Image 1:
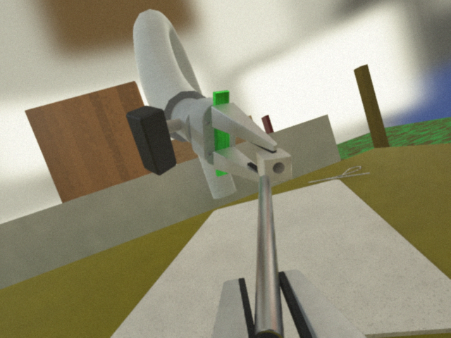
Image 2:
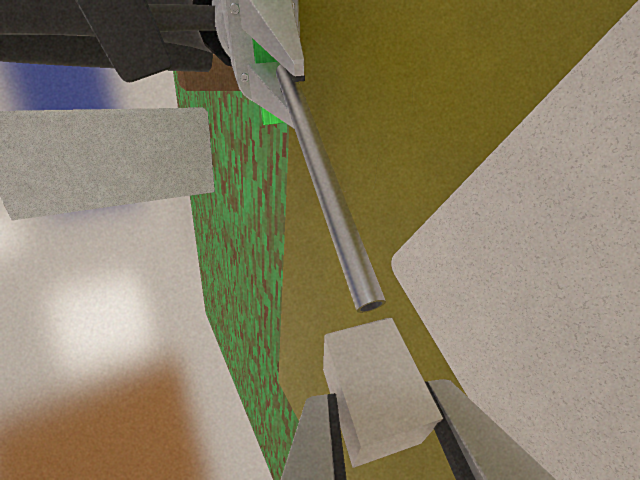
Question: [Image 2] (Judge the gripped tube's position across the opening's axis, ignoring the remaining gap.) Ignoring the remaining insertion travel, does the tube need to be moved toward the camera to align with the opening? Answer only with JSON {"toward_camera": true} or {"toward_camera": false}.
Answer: {"toward_camera": false}
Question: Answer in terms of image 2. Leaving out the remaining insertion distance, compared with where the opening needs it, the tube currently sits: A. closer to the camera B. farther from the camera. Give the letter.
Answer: A
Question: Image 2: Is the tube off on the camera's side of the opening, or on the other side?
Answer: the camera's side
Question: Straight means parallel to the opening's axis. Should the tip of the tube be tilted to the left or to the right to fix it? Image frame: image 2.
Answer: The tip should be tilted to the right.
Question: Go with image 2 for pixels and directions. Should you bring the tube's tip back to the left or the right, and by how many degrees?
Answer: The right, 4°
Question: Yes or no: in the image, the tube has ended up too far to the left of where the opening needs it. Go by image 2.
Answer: No
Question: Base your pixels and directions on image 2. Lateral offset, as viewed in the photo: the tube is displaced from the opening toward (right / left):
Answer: Right
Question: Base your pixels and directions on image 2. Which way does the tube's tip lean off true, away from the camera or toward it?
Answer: Away
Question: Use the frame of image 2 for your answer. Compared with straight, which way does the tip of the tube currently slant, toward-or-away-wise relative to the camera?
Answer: Away from the camera
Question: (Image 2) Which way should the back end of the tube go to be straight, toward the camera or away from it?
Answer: Away from the camera, by 13°.
